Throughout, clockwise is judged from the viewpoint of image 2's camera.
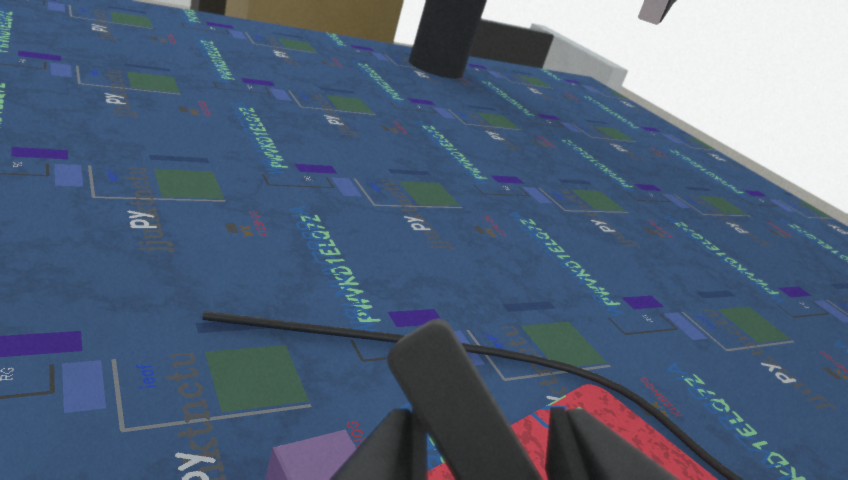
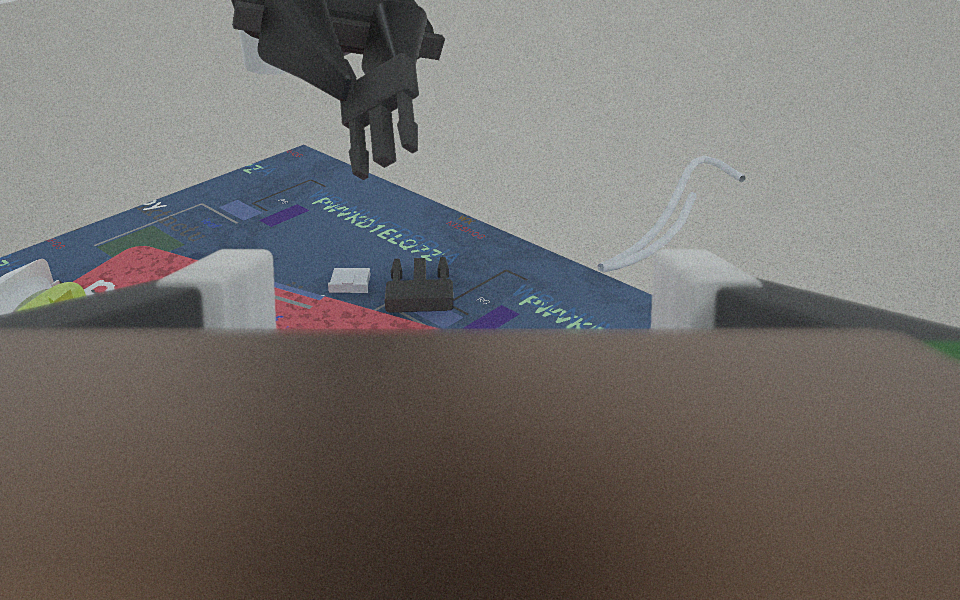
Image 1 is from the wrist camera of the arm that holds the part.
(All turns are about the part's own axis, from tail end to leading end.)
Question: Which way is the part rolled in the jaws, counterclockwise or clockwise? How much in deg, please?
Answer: clockwise, 31.2°
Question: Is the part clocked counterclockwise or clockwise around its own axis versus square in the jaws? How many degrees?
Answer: clockwise, 31.2°
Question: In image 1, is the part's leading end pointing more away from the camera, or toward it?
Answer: away
